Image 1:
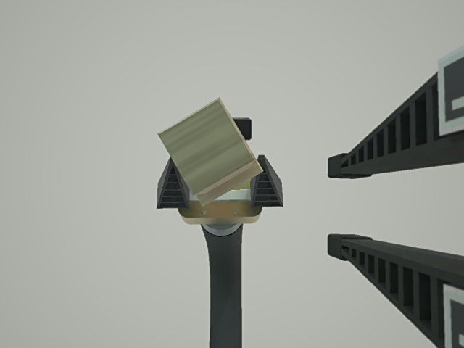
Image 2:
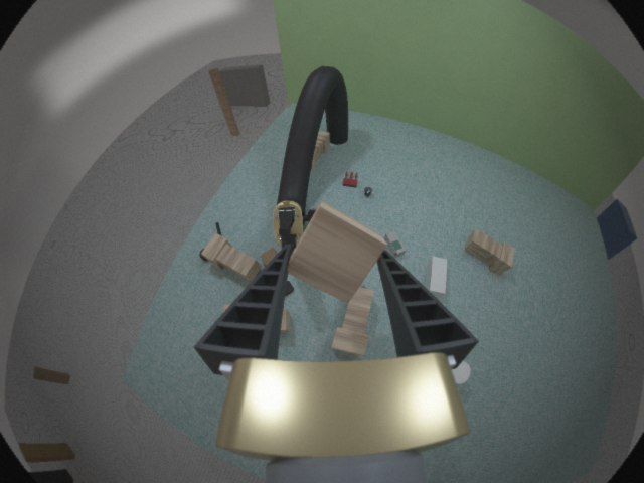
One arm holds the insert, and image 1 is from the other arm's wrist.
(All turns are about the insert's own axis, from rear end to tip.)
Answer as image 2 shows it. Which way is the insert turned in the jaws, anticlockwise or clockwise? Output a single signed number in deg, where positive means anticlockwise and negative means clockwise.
-29
